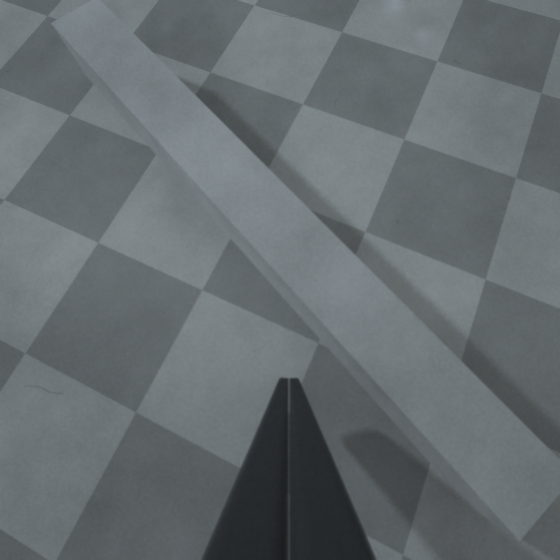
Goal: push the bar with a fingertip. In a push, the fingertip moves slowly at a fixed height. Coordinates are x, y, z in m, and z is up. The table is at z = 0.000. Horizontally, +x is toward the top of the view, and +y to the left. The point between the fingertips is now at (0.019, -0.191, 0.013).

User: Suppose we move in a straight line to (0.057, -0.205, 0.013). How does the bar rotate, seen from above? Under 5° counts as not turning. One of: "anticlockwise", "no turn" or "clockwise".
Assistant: anticlockwise

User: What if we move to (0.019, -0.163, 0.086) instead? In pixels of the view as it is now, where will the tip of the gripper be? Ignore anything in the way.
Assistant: (37, 410)

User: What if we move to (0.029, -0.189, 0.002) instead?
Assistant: (283, 358)

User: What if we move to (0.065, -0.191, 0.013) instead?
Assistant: (287, 255)

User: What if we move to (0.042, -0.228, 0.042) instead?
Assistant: (428, 299)

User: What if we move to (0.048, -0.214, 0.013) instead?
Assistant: (353, 300)
